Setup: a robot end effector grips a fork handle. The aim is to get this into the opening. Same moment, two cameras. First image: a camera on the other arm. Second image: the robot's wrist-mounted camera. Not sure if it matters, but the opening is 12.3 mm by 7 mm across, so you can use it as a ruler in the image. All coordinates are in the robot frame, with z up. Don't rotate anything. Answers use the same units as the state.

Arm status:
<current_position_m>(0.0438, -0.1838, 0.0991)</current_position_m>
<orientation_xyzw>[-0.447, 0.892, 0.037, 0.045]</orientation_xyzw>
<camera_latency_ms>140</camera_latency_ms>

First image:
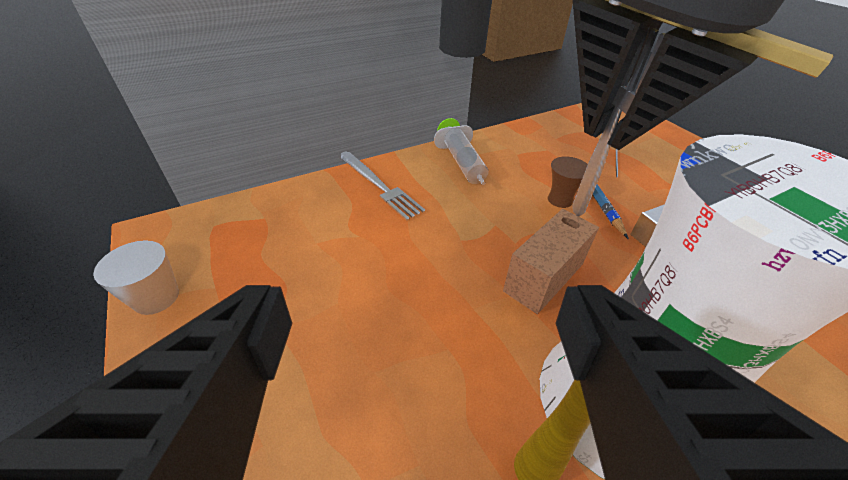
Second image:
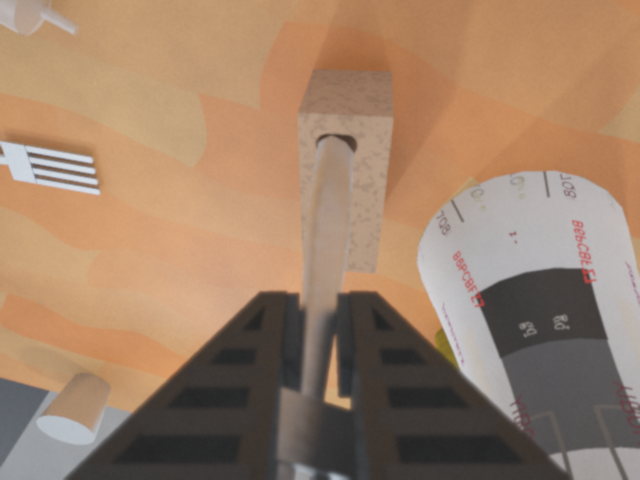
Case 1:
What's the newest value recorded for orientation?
[-0.447, 0.892, 0.037, 0.045]

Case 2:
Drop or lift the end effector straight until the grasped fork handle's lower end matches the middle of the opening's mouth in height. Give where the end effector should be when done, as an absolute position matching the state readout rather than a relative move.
(0.0438, -0.1838, 0.0930)

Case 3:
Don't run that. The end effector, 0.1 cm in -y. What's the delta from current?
(0.0000, -0.0010, 0.0000)
